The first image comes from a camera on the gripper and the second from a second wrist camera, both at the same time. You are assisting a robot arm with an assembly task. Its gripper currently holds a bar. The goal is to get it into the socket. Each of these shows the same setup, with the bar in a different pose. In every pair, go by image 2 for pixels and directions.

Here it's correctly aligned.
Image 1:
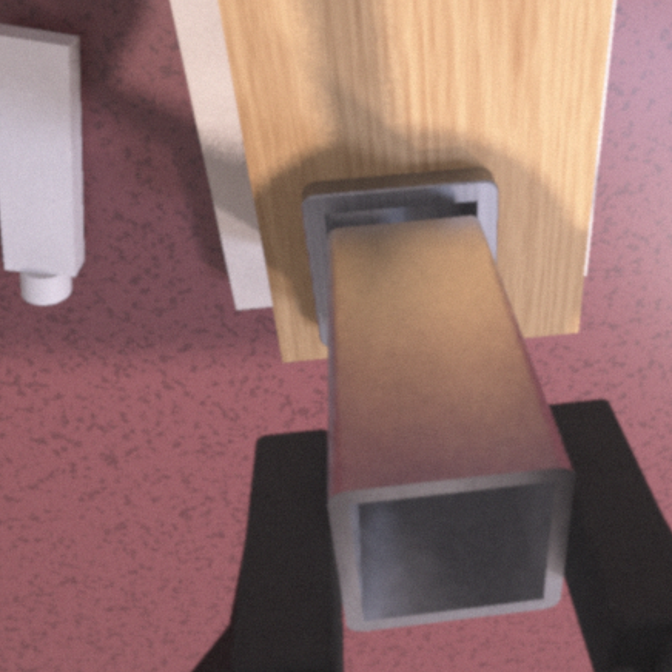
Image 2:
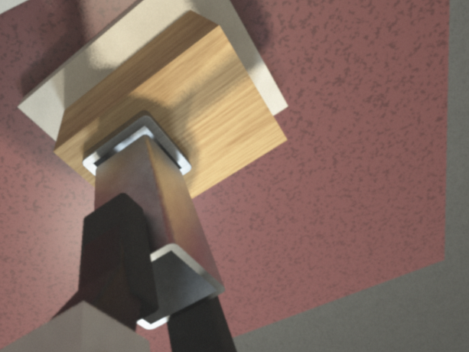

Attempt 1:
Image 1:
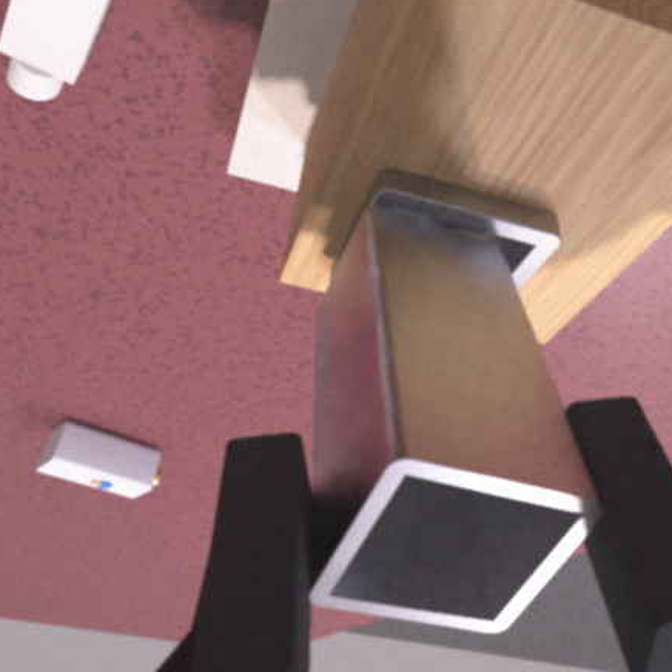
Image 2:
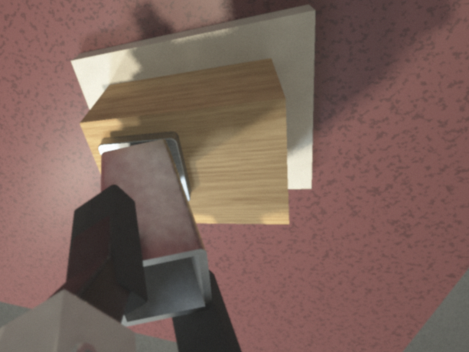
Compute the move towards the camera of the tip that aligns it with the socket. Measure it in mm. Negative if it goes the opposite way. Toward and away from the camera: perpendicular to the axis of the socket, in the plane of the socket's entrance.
-7

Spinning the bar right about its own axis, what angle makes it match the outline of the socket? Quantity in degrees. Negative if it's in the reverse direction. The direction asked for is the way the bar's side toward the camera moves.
-5
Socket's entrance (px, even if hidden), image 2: [144, 174]

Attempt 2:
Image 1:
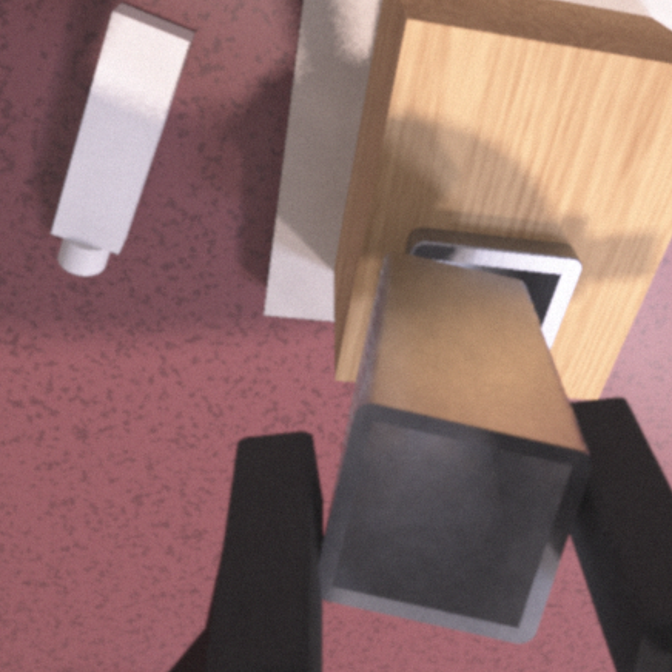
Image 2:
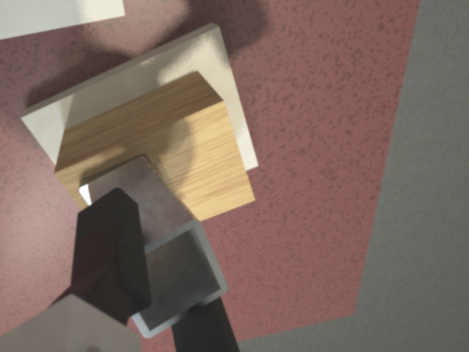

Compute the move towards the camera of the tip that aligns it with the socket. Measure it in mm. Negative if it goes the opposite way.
-13

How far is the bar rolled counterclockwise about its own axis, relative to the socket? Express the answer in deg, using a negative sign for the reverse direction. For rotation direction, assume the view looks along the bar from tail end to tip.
-2
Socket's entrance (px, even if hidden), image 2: [127, 200]

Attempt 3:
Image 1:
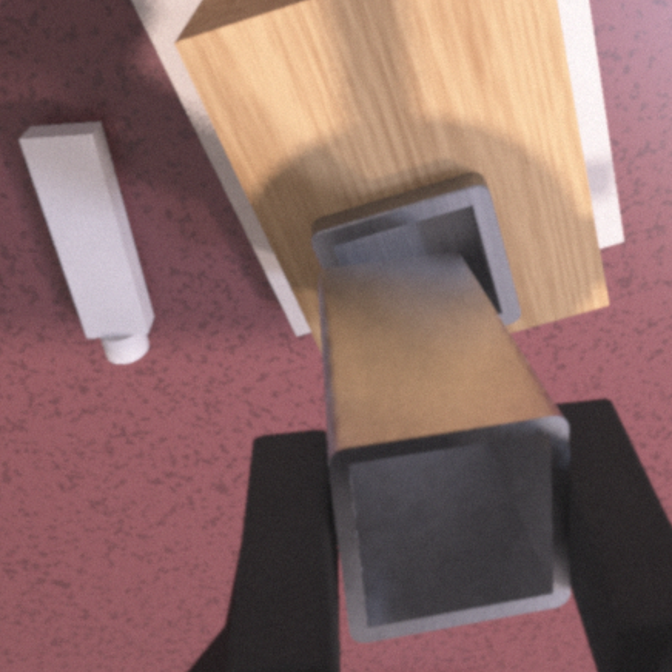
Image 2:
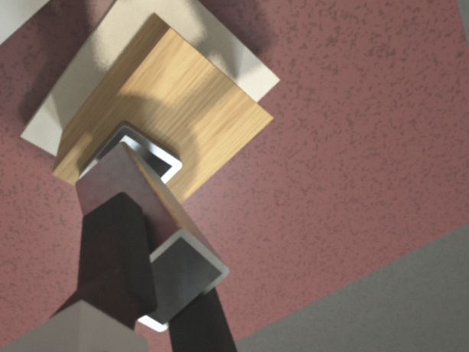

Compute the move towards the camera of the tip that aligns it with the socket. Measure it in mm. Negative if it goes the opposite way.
-4

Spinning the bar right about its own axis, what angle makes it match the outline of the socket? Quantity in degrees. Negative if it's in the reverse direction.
-13
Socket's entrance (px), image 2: [130, 172]
